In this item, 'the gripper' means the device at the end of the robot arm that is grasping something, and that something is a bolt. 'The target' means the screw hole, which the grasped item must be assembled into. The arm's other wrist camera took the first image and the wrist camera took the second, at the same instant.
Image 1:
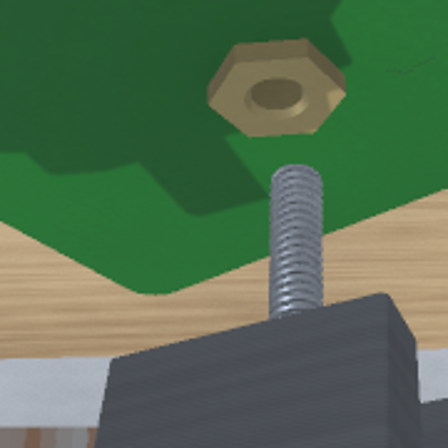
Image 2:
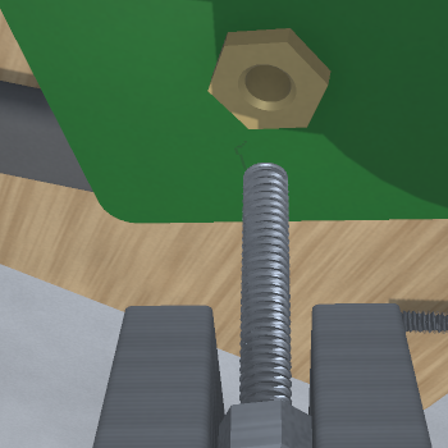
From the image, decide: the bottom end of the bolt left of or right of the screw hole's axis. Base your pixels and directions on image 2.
Right

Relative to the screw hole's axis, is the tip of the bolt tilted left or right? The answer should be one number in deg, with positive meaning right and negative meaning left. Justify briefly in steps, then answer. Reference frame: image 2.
Tip at (265, 176)
30 mm back along its center line: (265, 422)
If it were straight, that would be at (211, 416)
The difference has a component of 53.6 px right
At about 10.93 px/mm, that's 53.6 / 10.93 = 4.9 mm
Its rear end leans asin(4.9 / 30) = 9° that way, so its tip points left
Answer: -9

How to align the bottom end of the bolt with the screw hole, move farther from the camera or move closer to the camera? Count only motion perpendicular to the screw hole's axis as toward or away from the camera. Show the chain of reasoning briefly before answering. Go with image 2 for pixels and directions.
Image 2: tip at (265, 176), screw hole at (267, 88)
Image 1: tip at (296, 180), screw hole at (277, 99)
Let g be the gap along the axis, d the offset away from image 2's camera, and s the offset to the right in image 2
s ≈ 2.1 mm
In image 2 it looks 9.0 mm out along the axis: 0.68 g + 0.73 d - 0.01 s = 9.0
In image 1 it looks 7.5 mm out along the axis: 0.8 g - 0.12 d - 0.59 s = 7.5
Solving: g = 11.2 mm, d = 1.9 mm
Answer: Closer
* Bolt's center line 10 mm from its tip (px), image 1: (296, 263)
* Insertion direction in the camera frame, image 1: [-0.06, -0.92, 0.40]
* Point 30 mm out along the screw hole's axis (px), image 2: (215, 301)
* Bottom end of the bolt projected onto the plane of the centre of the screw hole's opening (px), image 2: (281, 104)
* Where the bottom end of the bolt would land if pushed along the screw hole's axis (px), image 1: (291, 83)
